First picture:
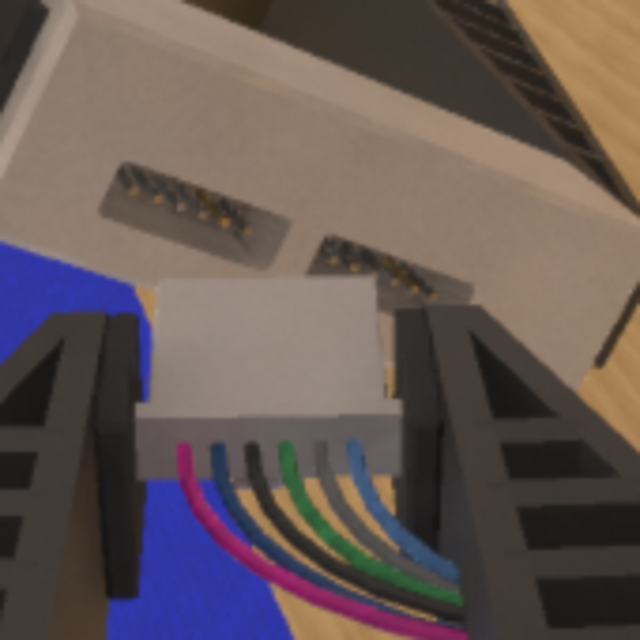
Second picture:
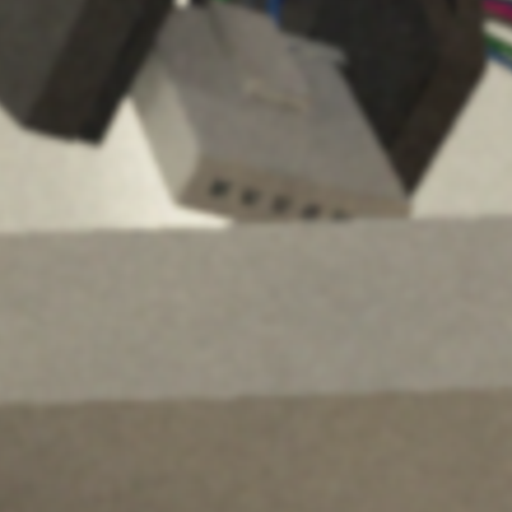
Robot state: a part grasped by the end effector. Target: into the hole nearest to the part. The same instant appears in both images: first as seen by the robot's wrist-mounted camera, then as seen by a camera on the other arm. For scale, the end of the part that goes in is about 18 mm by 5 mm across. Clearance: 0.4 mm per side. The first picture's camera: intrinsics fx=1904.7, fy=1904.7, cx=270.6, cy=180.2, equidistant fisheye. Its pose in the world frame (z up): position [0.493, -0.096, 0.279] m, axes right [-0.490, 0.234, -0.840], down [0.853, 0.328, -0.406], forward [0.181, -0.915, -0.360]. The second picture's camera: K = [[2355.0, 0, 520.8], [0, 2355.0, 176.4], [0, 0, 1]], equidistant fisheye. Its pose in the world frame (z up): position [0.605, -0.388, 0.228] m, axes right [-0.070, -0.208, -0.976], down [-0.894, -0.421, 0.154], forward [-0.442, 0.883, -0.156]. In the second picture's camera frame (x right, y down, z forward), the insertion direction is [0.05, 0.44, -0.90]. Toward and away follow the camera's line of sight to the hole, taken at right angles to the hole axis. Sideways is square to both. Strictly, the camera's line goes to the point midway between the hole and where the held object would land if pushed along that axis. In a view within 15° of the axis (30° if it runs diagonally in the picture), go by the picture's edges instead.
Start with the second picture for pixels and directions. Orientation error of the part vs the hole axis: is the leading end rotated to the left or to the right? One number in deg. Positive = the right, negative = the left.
19

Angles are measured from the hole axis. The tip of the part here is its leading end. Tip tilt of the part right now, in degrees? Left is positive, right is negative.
-19°
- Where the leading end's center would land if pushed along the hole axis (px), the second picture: (286, 330)
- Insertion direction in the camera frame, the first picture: [-0.36, -0.39, 0.85]
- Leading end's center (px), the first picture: (266, 302)
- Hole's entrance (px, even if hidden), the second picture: (286, 330)

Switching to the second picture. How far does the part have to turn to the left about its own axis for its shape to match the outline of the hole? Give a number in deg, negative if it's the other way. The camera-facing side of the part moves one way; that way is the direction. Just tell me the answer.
30
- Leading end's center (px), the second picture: (296, 208)
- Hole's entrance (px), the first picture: (197, 217)
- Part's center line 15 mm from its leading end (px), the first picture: (267, 398)
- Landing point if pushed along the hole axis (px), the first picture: (197, 218)
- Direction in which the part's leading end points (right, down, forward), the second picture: [0.35, 0.57, -0.75]

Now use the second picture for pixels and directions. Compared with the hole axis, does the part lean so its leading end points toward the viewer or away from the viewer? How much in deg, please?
9 degrees away

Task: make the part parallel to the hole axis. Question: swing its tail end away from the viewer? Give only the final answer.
Yes
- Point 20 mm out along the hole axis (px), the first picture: (277, 316)

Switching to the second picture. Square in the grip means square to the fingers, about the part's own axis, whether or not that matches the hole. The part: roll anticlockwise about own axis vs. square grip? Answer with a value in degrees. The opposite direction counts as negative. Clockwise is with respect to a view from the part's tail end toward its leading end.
0
